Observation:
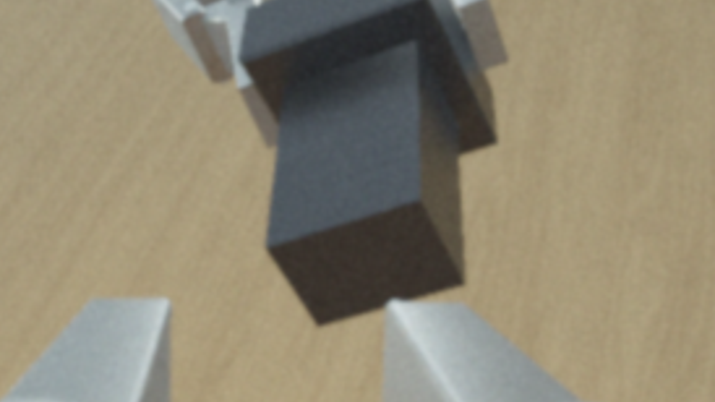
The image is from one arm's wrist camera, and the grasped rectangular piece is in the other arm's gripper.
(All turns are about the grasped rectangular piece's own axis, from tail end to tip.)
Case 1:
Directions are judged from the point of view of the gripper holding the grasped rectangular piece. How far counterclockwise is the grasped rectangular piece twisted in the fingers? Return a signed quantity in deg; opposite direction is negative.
-5

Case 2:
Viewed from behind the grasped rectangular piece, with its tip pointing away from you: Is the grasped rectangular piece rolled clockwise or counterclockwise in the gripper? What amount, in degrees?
5° clockwise

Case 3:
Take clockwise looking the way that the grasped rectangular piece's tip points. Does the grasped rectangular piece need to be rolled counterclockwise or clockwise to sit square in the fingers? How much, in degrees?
5° counterclockwise
